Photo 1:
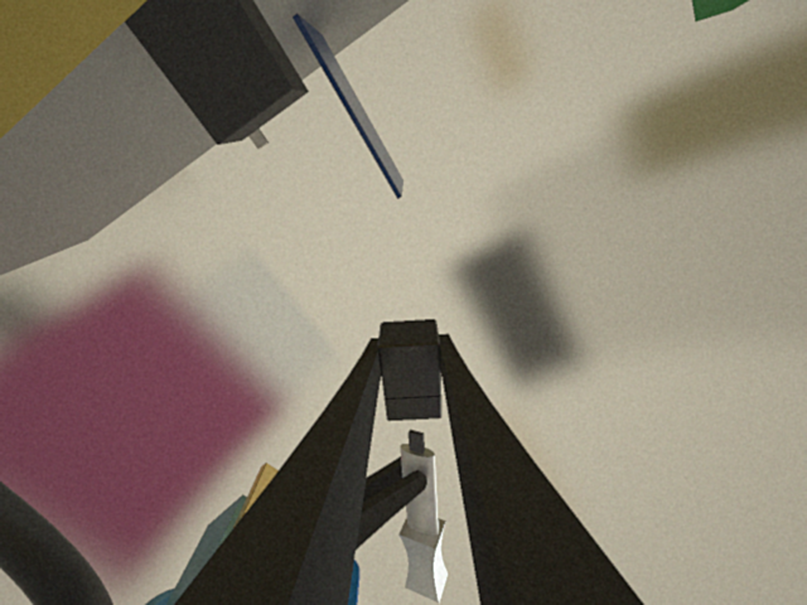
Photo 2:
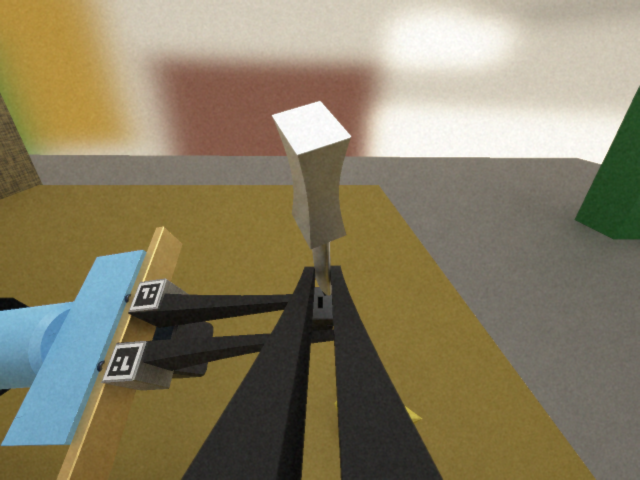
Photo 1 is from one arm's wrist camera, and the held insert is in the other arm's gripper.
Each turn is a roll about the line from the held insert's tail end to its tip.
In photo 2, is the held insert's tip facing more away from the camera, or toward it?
Away
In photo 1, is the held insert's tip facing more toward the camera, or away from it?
Toward
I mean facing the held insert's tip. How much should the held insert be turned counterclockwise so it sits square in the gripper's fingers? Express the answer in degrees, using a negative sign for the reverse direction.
23.3
